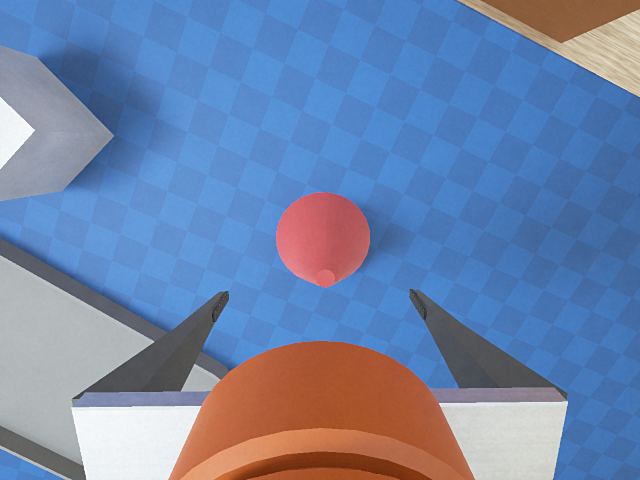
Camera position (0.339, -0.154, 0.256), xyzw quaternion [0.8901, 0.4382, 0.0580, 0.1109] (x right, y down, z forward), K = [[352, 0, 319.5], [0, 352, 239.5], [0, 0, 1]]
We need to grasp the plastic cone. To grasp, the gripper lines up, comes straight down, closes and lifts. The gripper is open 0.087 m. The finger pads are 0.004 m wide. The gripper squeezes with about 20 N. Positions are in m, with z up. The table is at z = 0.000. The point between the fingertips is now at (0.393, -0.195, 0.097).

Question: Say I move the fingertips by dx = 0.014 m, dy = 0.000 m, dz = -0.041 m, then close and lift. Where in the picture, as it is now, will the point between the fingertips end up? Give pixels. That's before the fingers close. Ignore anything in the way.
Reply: (333, 284)

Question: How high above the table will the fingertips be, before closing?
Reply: 0.056 m

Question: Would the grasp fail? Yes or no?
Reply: Yes
